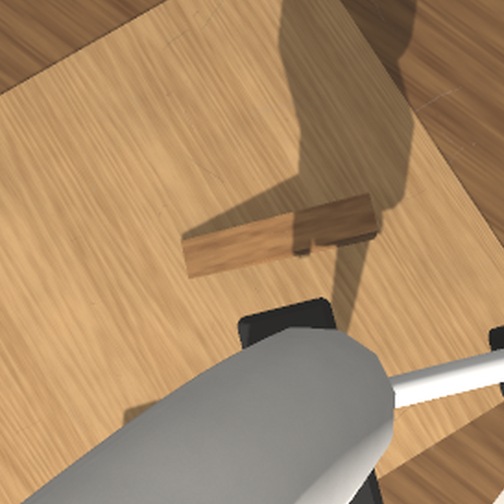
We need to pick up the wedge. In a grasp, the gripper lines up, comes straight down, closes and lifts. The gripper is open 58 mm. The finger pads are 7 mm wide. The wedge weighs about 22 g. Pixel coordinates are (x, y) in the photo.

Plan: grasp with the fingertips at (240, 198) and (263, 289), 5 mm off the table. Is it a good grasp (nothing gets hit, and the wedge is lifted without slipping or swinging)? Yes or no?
Yes
